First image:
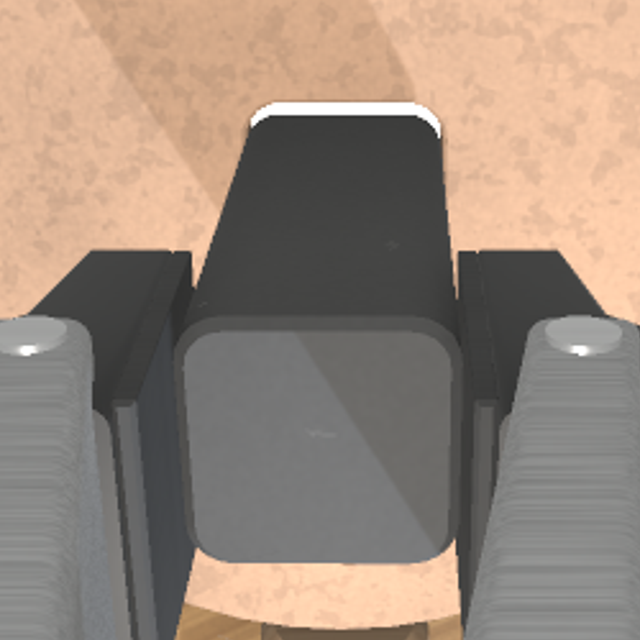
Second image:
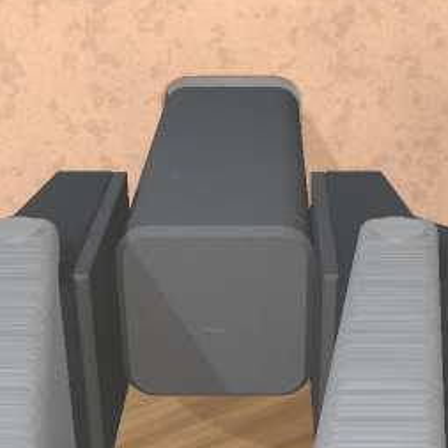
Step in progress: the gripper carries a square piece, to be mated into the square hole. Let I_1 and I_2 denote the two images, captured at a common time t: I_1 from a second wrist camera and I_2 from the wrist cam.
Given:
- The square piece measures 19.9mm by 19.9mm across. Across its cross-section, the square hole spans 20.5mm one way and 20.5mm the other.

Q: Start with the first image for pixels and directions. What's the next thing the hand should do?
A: It's lined up and straight, so guide it straight in.
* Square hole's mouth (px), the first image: (345, 199)
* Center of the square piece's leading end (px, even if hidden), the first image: (344, 205)
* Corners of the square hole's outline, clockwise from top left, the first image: (244, 104), (443, 104), (440, 289), (253, 289)
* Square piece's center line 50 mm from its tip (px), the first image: (321, 429)
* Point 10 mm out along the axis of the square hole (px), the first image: (342, 231)
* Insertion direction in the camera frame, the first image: [0.00, -0.44, 0.90]
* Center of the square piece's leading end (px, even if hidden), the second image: (232, 149)
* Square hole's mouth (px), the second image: (233, 144)
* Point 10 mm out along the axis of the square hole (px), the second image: (230, 166)
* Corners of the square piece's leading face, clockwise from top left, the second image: (169, 90), (293, 90), (292, 205), (174, 205)
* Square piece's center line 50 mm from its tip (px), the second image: (217, 303)
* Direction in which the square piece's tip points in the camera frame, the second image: [0.00, -0.43, 0.90]
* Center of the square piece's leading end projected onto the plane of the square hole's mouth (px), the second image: (233, 144)
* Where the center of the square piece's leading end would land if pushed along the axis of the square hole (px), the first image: (345, 198)

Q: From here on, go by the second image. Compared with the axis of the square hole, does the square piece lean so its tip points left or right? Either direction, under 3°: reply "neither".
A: neither
